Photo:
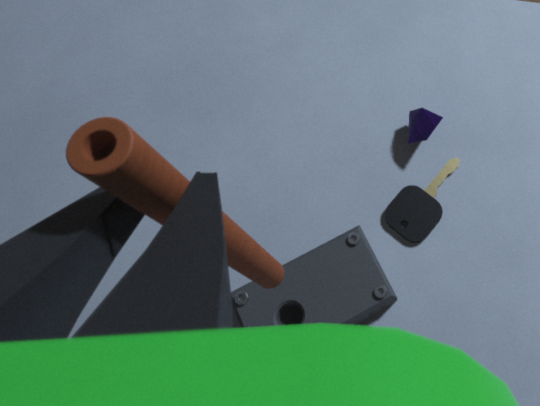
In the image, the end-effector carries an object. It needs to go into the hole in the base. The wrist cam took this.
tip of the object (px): (270, 274)
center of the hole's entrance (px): (289, 316)
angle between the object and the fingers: 47°
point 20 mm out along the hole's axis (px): (279, 311)
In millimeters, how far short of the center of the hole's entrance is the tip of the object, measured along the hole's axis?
Unclear from nearly end-on: about 15 to 42 mm. A side view would help.
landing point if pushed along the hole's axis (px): (287, 287)
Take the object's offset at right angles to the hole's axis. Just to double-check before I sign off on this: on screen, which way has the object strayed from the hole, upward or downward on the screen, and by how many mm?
Upward, 13 mm
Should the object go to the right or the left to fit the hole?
It should go to the right.
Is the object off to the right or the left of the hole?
It's off to the left.
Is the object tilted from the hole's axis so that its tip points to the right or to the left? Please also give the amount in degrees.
0°
